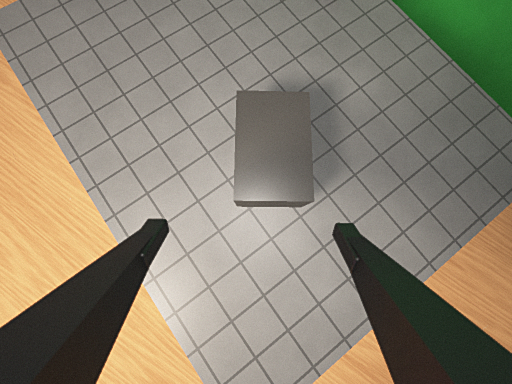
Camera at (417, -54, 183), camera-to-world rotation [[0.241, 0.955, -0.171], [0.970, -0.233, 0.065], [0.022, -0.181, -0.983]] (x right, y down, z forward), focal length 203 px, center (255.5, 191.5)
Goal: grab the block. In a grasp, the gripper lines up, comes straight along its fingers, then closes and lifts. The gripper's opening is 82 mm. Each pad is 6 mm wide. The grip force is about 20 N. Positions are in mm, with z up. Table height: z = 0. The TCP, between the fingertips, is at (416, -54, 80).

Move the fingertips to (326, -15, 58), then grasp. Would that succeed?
No.

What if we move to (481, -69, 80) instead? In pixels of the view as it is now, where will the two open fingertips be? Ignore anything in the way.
(158, 380) and (345, 382)

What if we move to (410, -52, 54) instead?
(185, 217) and (316, 220)
